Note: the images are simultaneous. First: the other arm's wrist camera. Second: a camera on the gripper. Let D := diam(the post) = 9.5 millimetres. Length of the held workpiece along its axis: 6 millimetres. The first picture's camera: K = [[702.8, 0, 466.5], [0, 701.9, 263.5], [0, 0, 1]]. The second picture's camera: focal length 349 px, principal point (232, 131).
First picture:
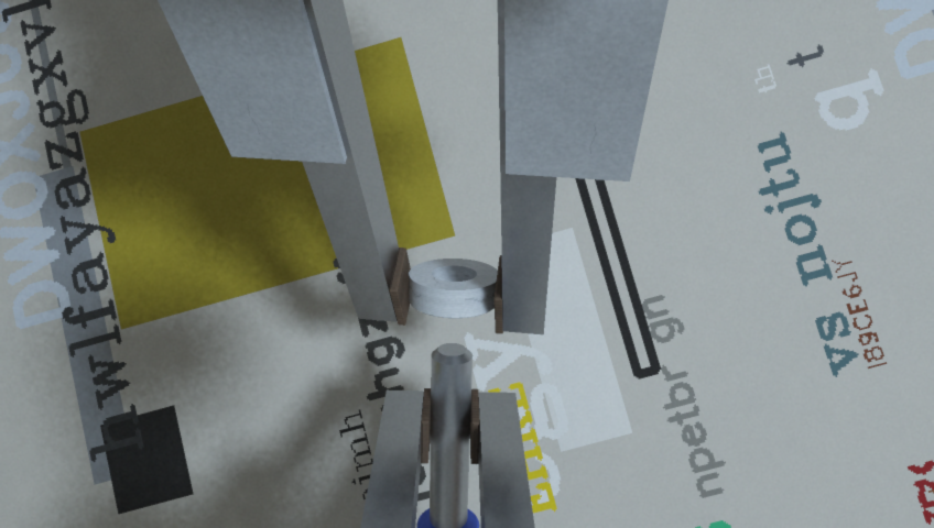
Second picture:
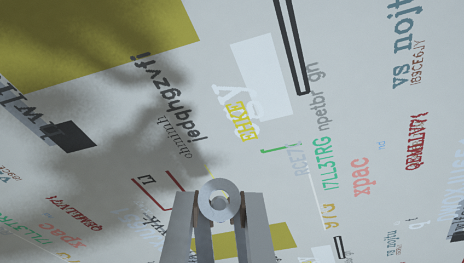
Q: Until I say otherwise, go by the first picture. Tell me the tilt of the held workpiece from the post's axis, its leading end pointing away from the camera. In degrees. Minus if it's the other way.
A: 0

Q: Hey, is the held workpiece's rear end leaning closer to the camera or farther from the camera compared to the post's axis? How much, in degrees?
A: 0 deg

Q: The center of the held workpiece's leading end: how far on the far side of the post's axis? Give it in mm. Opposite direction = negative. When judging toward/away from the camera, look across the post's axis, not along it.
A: 1.3

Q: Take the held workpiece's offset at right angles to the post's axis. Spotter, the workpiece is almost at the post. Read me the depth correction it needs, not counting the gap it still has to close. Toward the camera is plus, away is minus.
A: +1.3 mm
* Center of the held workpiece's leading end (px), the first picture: (453, 300)
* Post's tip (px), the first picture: (452, 349)
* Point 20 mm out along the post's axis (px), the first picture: (453, 267)
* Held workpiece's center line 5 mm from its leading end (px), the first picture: (454, 279)
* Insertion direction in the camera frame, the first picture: [-0.03, 0.94, 0.34]
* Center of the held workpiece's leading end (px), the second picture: (219, 200)
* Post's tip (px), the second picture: (219, 204)
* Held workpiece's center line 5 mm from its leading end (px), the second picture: (219, 199)
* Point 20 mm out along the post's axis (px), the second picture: (219, 202)
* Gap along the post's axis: 11.6 mm
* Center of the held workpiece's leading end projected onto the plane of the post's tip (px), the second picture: (219, 202)
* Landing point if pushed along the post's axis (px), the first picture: (452, 346)

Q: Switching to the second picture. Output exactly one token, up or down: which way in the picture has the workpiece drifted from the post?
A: up

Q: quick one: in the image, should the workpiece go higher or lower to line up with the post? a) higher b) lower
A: b
